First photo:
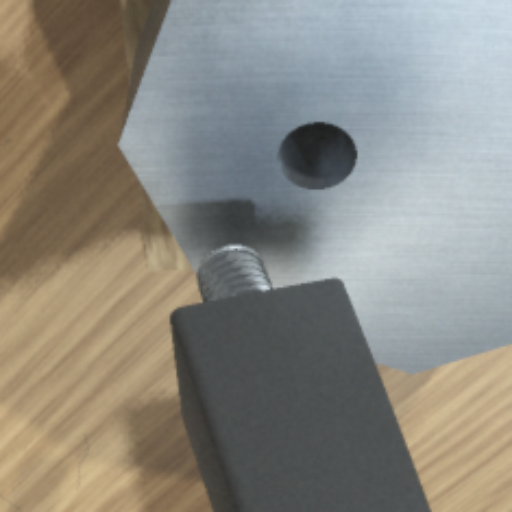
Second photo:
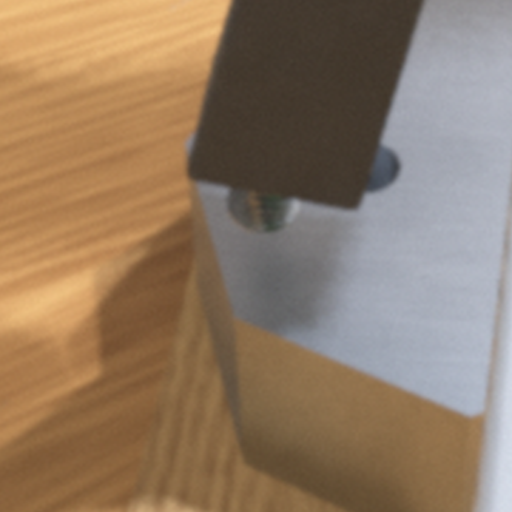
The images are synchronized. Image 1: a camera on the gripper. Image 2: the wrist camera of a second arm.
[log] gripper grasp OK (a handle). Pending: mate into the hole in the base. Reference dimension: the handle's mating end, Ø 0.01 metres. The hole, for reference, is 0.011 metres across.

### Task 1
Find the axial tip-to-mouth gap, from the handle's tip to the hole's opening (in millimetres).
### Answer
6
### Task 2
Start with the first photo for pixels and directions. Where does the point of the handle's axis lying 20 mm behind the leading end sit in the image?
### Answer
(265, 369)
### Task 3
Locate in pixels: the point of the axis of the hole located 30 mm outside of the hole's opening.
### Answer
(338, 286)
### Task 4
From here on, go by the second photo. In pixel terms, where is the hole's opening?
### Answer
(364, 166)
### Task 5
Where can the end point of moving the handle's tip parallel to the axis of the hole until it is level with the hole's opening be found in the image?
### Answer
(262, 237)
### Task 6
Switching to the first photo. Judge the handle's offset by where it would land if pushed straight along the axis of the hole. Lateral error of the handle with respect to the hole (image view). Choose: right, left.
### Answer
Left
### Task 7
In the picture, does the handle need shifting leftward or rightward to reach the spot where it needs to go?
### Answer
It needs shifting rightward.
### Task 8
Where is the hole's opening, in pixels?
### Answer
(317, 156)
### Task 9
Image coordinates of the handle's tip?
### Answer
(228, 269)
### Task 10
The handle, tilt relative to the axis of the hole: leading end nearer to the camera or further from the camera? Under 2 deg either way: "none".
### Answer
Nearer
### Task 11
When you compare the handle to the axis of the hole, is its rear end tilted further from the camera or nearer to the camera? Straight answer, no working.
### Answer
Further
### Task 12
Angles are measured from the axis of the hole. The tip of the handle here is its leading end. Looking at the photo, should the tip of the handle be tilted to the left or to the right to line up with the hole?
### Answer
To the right.
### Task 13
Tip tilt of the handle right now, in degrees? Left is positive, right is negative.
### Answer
+13°
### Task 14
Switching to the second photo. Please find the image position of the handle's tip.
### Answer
(261, 206)
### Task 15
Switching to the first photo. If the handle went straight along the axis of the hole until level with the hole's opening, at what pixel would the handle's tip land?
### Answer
(228, 244)
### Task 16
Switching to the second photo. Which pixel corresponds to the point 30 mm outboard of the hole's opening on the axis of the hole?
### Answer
(367, 11)
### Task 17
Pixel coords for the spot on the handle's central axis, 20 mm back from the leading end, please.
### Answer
(289, 113)
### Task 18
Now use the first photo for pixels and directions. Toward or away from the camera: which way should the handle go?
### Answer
Toward the camera
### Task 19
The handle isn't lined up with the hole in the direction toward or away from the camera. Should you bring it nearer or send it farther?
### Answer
Nearer
